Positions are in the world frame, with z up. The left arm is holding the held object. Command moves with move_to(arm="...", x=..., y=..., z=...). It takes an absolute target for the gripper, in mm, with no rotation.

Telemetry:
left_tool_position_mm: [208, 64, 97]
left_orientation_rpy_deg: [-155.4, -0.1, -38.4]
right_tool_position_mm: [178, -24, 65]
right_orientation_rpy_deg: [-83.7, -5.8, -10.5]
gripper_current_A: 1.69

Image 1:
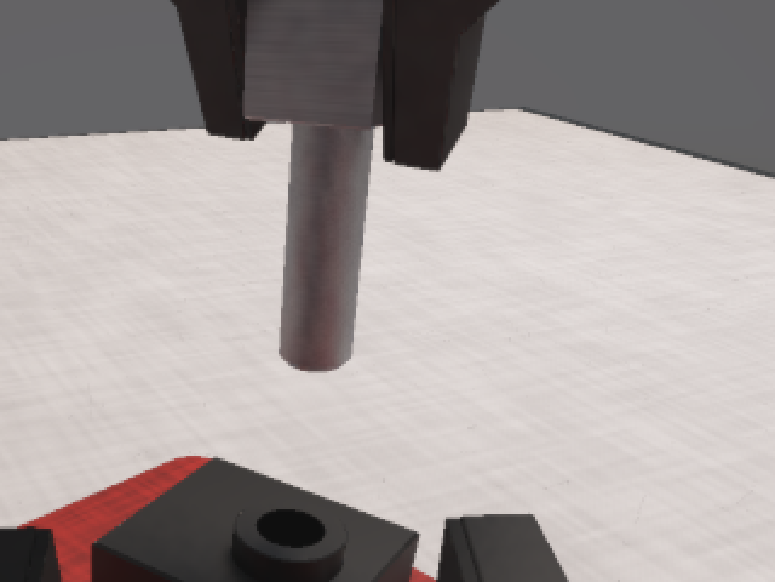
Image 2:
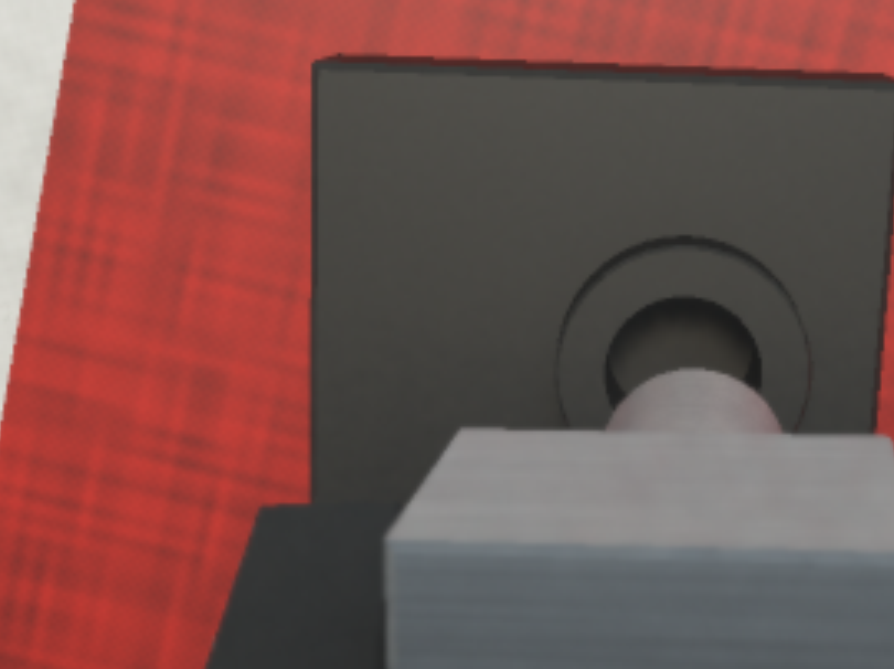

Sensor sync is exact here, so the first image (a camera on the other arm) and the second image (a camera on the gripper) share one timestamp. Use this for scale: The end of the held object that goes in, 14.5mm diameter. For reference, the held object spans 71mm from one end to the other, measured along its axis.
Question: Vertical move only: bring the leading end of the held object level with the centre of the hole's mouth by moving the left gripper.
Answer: move_to(arm="left", x=208, y=64, z=58)

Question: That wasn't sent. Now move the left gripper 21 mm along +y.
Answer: move_to(arm="left", x=208, y=85, z=97)
